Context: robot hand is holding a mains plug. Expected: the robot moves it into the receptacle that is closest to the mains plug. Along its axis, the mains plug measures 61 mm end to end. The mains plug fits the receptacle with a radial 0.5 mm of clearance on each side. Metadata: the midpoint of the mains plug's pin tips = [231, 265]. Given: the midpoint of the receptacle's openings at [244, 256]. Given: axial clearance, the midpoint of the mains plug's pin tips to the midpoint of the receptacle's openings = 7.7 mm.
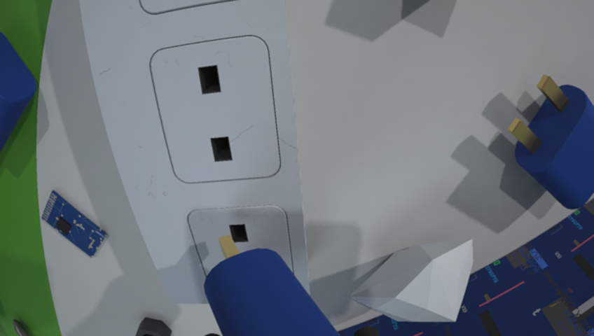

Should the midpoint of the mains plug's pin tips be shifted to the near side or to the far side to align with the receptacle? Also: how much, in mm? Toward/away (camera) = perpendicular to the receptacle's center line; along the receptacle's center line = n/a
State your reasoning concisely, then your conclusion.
Tip at [231, 265], receptacle at [244, 256]
Gap along the axis ≈ 7.7 mm
Pushed straight in, it lands at [234, 251]
Its miss has a component of 3.2 px to the near side
Scale that way ≈ 1.94 px/mm
Offset = 3.2 / 1.94 = 1.6 mm
=> far side, 1.6 mm
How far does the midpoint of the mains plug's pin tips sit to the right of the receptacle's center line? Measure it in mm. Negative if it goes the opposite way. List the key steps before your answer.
Tip at [231, 265], receptacle at [244, 256]
Gap along the axis ≈ 7.7 mm
Pushed straight in, it lands at [234, 251]
Its miss has a component of 10.6 px left
Scale that way ≈ 2.67 px/mm
Offset = 10.6 / 2.67 = 4.0 mm
=> -4.0
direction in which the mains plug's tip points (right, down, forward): [-0.47, -0.41, 0.79]
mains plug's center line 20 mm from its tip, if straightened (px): [223, 308]
